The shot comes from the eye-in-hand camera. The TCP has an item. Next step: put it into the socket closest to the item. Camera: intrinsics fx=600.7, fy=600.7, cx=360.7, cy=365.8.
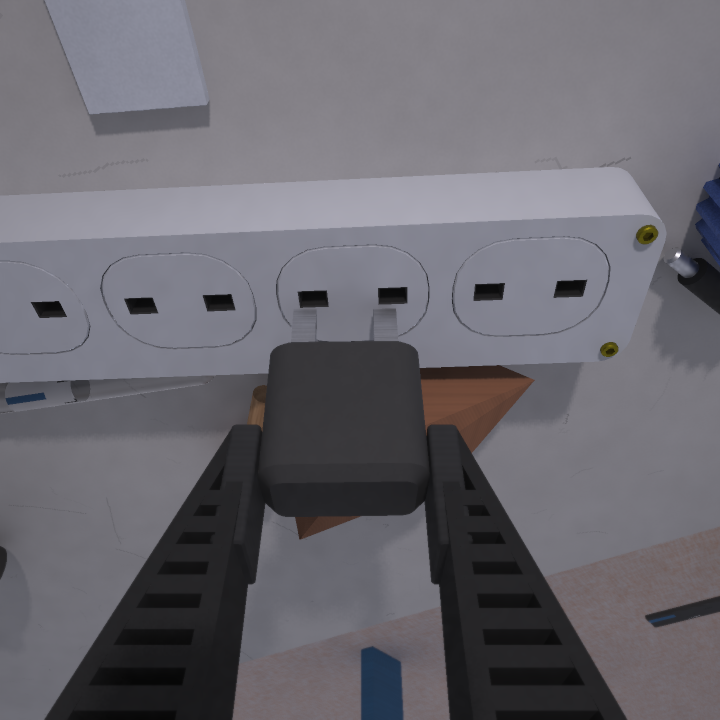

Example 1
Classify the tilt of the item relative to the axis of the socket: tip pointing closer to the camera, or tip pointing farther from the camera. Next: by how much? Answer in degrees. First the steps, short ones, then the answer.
If it were straight, the item would be seen about 40° from end-on
It's seen about 46° from end-on
Its back end leans 46 - 40 = 6° farther from the camera, so its tip points closer to the camera
Answer: closer, 6 degrees

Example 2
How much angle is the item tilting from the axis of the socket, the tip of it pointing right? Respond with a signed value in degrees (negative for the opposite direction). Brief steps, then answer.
Tip at [344, 312]
50 mm back along its center line: [344, 472]
If it were straight, that would be at [340, 458]
The difference has a component of 4.3 px right
At about 4.48 px/mm, that's 4.3 / 4.48 = 1.0 mm
Its back end leans asin(1.0 / 50) = 1° that way, so its tip points left
Answer: -1

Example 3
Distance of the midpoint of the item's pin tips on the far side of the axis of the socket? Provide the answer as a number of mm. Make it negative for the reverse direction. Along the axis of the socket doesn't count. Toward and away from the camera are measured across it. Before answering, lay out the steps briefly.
Tip at [344, 312], socket at [353, 297]
Gap along the axis ≈ 1.6 mm
Pushed straight in, it lands at [345, 309]
Its miss has a component of 11.9 px farther from the camera
Scale that way ≈ 2.82 px/mm
Offset = 11.9 / 2.82 = 4.2 mm
Answer: 4.2

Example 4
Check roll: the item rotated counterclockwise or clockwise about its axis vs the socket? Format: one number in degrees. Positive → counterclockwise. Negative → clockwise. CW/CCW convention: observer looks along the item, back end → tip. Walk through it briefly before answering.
Across its tip, its midline runs from [294, 313] to [395, 312]
Matched to the socket, that would run from [294, 315] to [395, 310]
So it's rolled about 3° clockwise
Answer: -3

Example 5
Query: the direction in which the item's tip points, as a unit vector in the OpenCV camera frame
[-0.02, -0.78, 0.63]
